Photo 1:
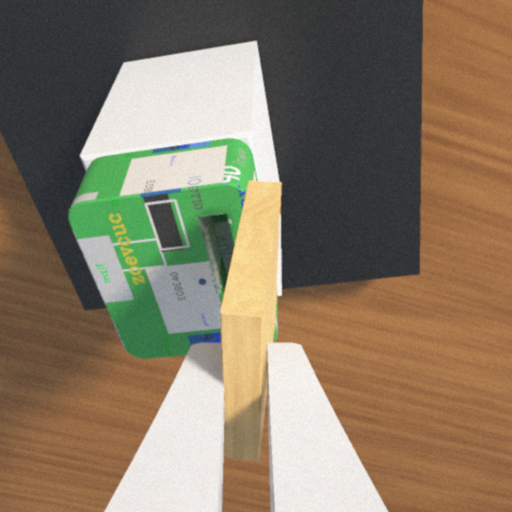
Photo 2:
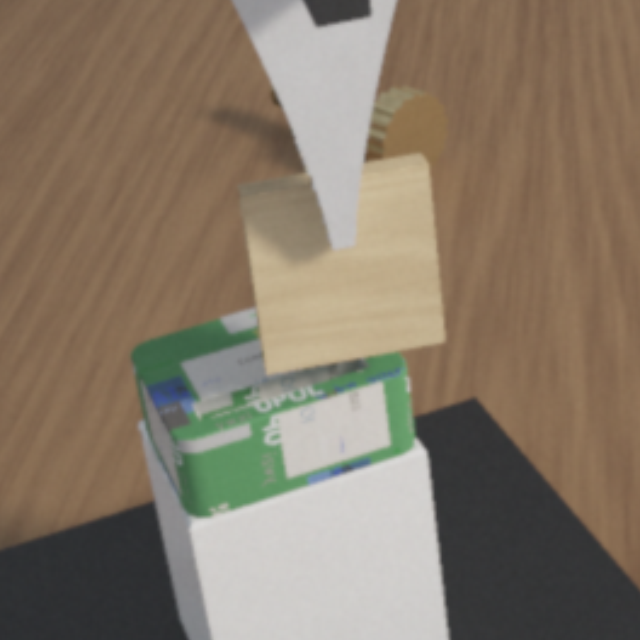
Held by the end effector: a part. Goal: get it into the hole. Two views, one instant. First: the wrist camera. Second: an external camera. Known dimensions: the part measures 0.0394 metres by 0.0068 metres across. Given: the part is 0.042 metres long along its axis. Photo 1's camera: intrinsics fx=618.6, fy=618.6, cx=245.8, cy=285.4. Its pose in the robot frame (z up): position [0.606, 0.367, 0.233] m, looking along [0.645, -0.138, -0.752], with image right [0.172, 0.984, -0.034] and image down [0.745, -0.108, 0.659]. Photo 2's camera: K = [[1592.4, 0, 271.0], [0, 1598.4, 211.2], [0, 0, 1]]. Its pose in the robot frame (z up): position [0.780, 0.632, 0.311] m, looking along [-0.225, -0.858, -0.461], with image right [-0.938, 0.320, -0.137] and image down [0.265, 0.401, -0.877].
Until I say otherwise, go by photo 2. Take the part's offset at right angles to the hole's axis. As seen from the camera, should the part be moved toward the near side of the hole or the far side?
far
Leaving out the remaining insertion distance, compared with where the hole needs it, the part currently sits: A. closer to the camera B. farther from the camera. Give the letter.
A
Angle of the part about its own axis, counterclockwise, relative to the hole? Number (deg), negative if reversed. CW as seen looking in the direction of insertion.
-10
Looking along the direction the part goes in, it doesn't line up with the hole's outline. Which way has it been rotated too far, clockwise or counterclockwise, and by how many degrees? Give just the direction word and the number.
clockwise 10
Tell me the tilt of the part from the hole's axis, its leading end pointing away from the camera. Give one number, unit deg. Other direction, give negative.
-5
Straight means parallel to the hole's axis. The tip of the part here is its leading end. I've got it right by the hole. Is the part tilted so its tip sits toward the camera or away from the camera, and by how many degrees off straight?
Tip toward the camera, 5°
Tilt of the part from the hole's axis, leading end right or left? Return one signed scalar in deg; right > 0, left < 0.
-1
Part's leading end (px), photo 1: (263, 255)
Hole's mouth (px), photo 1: (227, 278)
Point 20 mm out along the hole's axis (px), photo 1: (222, 333)
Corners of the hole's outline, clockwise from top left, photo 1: (197, 218), (226, 214), (253, 330), (228, 332)
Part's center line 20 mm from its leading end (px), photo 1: (254, 314)
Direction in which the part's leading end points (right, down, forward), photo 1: [0.11, -0.64, 0.76]
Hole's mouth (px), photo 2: (280, 384)
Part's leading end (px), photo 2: (353, 351)
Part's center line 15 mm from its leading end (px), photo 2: (346, 289)
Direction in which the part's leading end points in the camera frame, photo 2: [0.13, 0.91, 0.39]
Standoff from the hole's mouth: 11 mm
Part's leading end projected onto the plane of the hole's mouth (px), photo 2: (359, 392)
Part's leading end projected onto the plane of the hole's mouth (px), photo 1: (264, 228)
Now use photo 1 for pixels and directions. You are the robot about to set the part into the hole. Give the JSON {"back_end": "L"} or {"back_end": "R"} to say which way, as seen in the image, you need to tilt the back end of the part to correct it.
{"back_end": "R"}
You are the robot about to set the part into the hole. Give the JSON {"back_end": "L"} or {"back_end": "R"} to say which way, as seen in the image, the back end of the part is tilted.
{"back_end": "L"}
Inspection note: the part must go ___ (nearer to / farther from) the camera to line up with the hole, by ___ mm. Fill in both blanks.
Farther from, 17 mm
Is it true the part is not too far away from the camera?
Yes
